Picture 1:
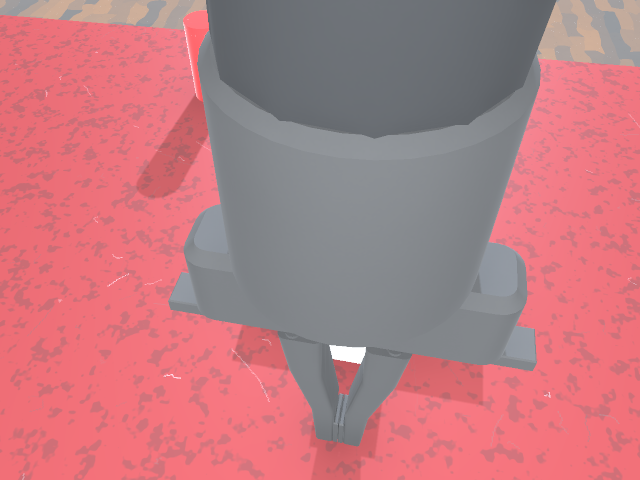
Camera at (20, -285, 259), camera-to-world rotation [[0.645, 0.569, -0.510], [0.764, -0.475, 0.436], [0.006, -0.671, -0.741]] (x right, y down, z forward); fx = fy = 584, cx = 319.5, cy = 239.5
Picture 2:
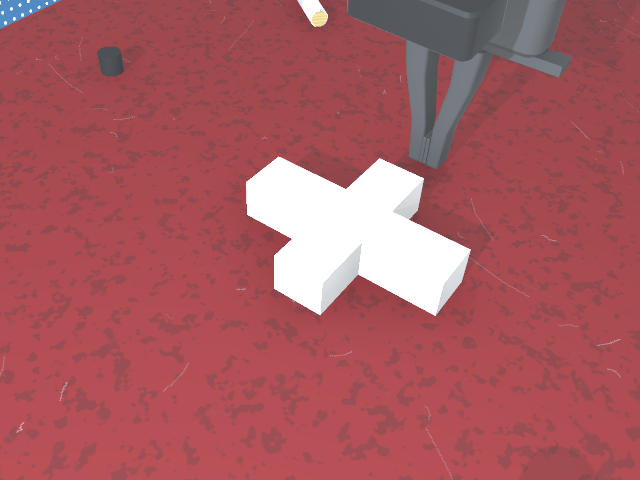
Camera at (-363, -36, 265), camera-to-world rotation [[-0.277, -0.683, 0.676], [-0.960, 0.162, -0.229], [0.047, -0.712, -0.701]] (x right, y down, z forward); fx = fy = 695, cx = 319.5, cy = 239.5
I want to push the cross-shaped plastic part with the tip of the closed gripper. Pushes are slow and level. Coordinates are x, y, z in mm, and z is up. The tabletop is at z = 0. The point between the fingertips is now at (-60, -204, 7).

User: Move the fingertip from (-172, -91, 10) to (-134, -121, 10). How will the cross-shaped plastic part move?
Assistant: It slides along with almost no turn.
